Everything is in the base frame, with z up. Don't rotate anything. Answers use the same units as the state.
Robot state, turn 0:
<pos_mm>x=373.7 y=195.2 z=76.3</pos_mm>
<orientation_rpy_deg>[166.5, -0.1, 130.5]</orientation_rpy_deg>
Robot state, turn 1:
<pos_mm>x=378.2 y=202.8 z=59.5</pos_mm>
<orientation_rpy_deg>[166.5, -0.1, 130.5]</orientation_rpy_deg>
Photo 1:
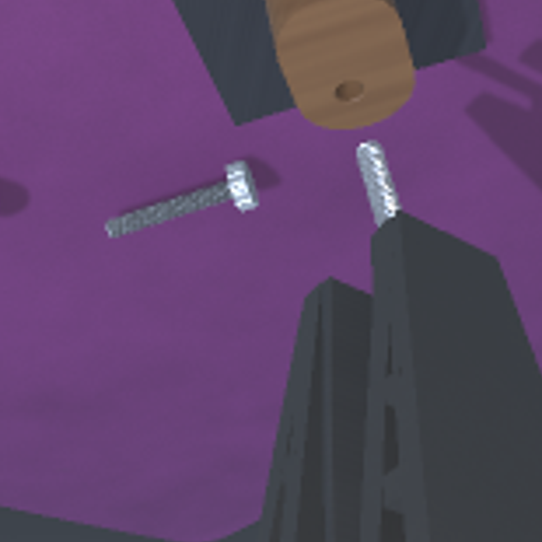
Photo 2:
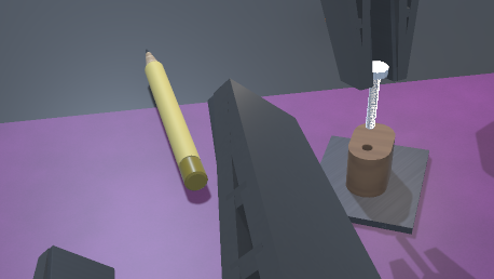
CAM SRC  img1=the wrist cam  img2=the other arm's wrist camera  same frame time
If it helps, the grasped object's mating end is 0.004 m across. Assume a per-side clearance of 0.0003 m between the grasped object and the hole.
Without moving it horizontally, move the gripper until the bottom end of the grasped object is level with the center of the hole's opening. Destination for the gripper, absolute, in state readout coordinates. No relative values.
x=378.2 y=202.8 z=48.0

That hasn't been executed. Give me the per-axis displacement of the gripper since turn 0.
x=4.5 y=7.6 z=-16.8

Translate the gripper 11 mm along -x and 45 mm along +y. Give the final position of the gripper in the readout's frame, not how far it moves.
x=367.2 y=247.8 z=59.5
